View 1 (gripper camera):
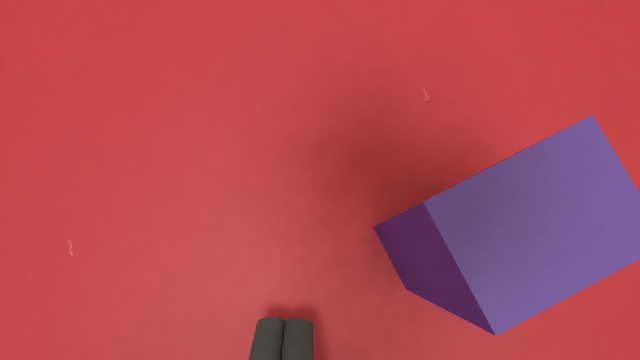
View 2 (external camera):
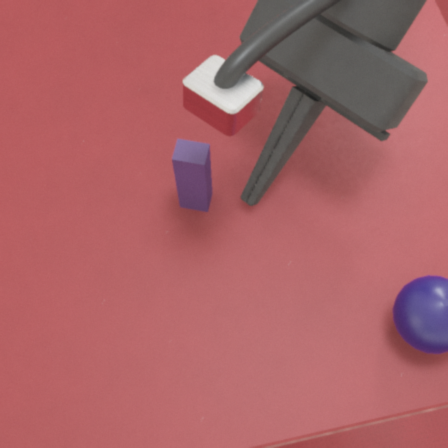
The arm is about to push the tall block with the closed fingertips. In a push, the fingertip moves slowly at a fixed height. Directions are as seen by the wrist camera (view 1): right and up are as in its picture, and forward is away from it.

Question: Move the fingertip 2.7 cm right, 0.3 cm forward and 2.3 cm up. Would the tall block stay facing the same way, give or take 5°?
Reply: No

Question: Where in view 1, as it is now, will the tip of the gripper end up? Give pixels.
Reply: (393, 236)
